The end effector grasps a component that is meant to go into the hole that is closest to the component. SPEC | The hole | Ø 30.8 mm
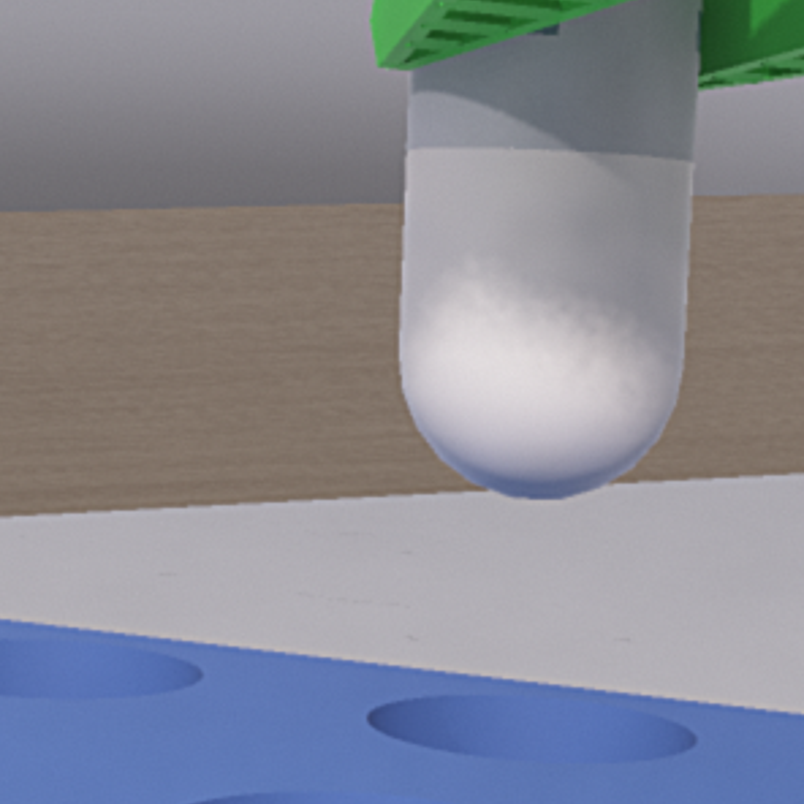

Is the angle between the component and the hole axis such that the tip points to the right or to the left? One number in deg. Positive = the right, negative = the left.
1.3
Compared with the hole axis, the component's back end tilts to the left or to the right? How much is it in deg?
left, 1.3 degrees
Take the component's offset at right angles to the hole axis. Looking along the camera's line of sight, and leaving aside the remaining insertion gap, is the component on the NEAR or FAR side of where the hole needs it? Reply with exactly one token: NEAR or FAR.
FAR
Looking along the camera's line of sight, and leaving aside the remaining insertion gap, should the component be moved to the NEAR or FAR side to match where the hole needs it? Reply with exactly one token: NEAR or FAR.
NEAR
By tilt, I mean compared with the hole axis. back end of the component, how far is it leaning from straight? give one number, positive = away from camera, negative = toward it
+3.5°
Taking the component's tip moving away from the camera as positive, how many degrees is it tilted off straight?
-3.5°
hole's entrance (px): [531, 727]
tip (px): [535, 497]
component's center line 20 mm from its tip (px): [544, 285]
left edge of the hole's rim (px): [366, 716]
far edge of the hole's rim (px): [533, 696]
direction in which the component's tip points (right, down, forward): [-0.04, 0.99, 0.12]
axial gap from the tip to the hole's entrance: 20.1 mm
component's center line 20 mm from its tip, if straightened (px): [549, 286]
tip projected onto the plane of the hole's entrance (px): [521, 705]
